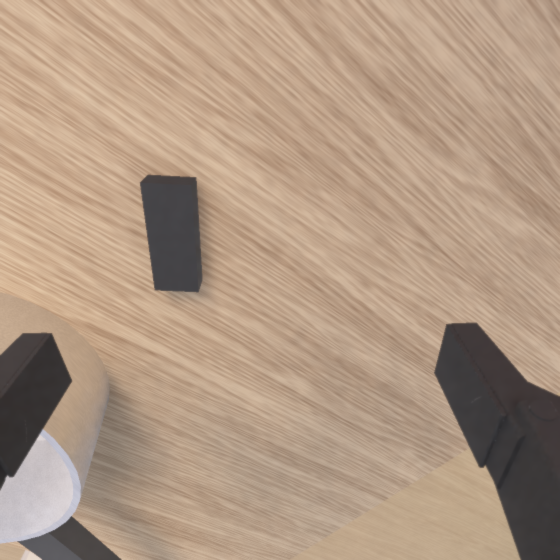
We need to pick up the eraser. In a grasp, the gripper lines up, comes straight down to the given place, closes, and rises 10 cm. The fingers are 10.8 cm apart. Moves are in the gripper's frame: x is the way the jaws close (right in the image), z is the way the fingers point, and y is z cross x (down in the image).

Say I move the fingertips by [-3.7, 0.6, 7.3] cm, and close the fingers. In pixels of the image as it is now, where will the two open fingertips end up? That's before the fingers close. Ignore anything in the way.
[63, 259] and [298, 253]

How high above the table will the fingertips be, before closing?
0.6 cm

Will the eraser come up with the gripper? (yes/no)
yes
